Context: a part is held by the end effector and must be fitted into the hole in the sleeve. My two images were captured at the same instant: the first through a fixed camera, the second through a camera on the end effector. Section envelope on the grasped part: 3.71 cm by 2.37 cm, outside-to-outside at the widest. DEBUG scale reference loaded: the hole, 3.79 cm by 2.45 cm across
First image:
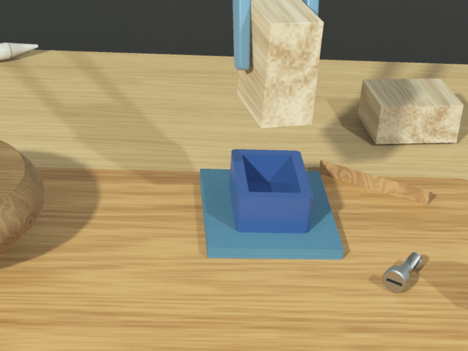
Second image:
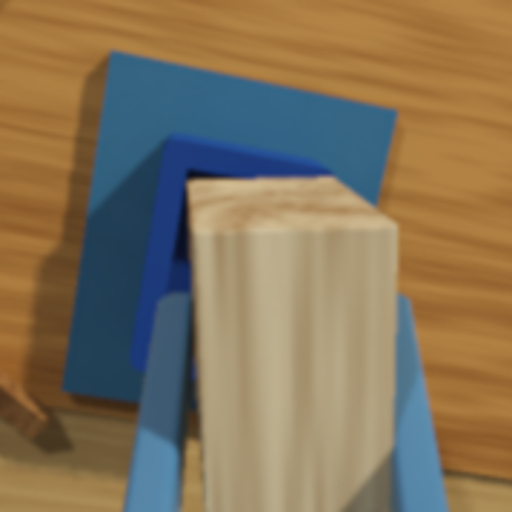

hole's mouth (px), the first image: (270, 172)
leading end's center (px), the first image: (273, 109)
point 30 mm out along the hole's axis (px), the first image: (276, 116)
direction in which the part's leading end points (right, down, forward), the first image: [-0.07, 0.88, 0.48]
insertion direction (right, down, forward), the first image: [-0.07, 0.88, 0.48]
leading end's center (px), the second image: (262, 290)
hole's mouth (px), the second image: (231, 271)
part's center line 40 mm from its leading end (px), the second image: (290, 359)
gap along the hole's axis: 35.8 mm
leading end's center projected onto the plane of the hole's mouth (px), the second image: (246, 250)
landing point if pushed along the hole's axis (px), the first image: (267, 177)

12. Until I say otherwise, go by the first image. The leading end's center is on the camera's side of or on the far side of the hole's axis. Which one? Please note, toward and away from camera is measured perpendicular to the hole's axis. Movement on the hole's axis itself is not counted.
camera's side

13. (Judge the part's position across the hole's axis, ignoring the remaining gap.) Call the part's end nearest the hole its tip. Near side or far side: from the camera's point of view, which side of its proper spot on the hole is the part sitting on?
Near side

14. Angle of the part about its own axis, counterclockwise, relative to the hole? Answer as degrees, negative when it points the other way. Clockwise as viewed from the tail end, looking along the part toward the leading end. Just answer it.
+12.1

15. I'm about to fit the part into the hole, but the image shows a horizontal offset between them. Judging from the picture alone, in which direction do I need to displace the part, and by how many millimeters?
Right, 1.6 mm.

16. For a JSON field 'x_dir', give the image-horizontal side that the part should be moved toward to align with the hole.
right
